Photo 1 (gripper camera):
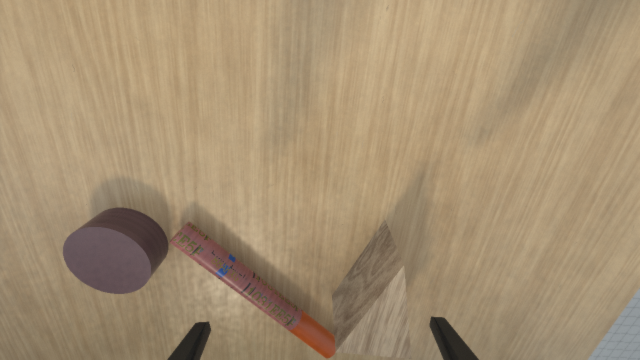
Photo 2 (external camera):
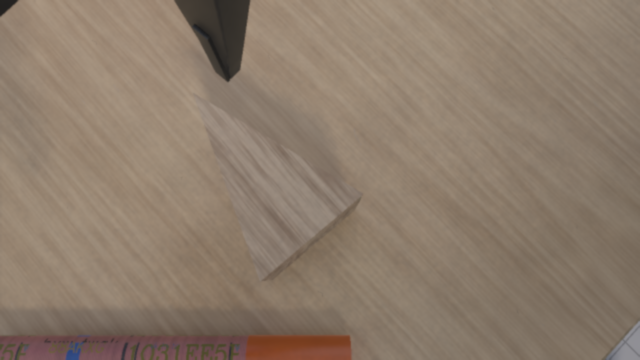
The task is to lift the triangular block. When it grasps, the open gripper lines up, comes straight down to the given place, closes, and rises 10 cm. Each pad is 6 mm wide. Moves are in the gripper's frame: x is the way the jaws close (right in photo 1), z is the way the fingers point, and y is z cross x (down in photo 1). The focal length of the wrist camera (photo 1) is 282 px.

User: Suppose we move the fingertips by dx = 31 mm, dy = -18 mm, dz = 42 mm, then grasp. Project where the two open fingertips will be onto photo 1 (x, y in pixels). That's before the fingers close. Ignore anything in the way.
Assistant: (286, 236) and (462, 233)

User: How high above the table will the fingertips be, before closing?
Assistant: 22 mm

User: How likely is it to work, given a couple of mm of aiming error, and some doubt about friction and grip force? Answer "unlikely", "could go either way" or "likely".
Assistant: could go either way
